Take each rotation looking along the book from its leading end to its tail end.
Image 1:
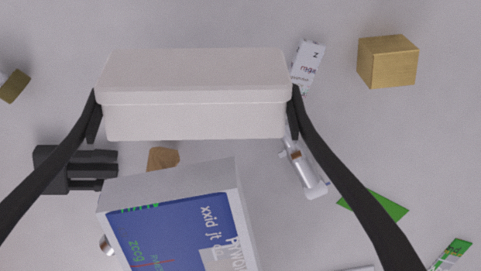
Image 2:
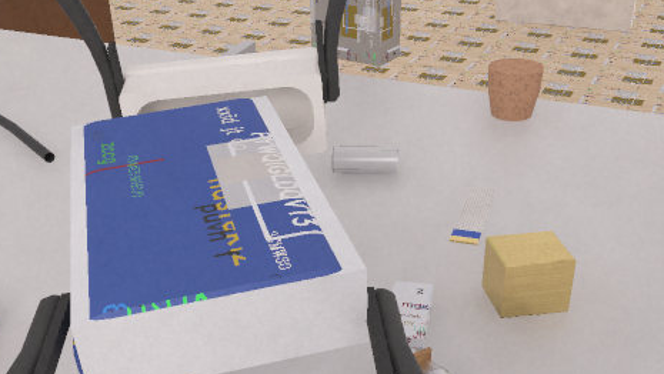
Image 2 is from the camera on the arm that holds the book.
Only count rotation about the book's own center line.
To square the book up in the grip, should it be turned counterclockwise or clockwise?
Counterclockwise
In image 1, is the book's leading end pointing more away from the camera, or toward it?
Toward
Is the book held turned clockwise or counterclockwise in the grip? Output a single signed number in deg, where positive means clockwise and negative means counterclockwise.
5
